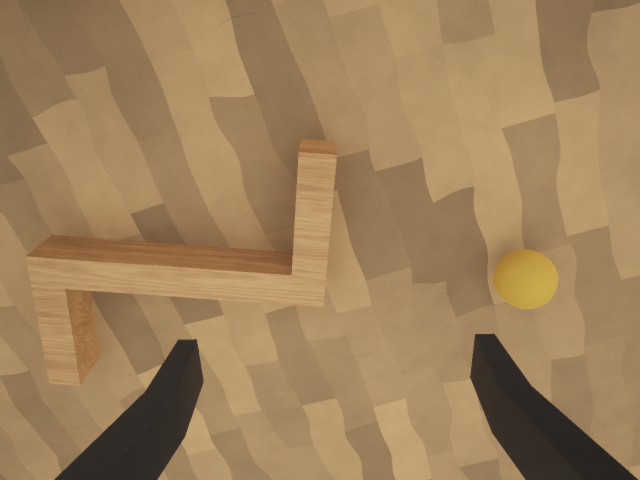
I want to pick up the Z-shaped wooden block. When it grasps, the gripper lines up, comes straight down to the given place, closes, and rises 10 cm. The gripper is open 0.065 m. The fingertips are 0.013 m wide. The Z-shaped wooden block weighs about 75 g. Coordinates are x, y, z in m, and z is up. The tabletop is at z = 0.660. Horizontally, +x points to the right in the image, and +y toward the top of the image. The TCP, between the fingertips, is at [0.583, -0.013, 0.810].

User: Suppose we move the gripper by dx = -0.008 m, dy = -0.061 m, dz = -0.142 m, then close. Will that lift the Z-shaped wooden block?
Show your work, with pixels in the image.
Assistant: Open fingertips: [257, 286] and [375, 284]
Their height above the table: 0.007 m
Way in: a finger hits the Z-shaped wooden block at [252, 301].
Answer: No

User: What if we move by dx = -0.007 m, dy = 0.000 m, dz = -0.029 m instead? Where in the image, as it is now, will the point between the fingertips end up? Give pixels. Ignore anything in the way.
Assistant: [309, 296]

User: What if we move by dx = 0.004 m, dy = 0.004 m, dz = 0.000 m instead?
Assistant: [352, 344]

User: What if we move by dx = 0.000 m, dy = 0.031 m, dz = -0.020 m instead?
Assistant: [335, 208]

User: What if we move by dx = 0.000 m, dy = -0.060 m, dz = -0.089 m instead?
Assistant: [330, 343]

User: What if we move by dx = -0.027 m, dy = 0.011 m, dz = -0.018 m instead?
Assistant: [231, 279]

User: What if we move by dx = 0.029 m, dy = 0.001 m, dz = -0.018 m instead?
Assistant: [442, 316]

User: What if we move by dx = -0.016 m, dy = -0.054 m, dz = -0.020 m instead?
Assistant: [283, 455]

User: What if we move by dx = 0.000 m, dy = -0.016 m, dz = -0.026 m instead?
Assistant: [333, 348]
